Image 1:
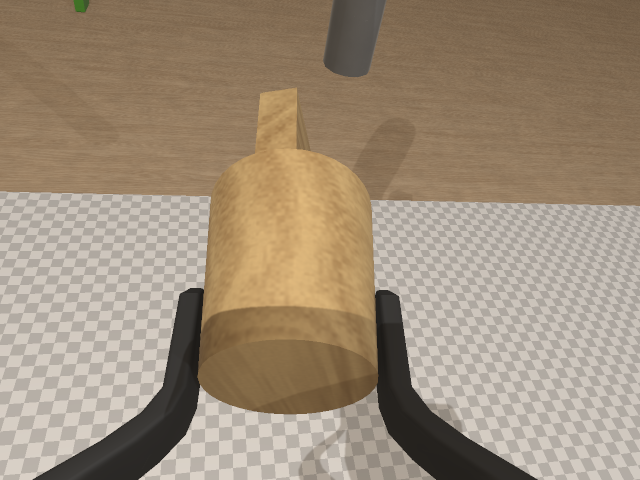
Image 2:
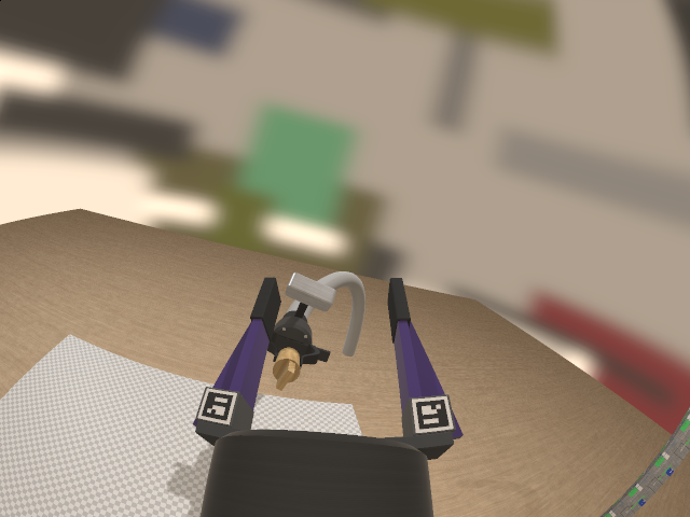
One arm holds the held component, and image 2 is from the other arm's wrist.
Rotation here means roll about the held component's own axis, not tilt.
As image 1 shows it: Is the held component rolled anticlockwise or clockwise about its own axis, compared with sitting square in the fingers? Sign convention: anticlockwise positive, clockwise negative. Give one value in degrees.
12.0
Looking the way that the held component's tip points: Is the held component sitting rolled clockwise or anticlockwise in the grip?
Anticlockwise
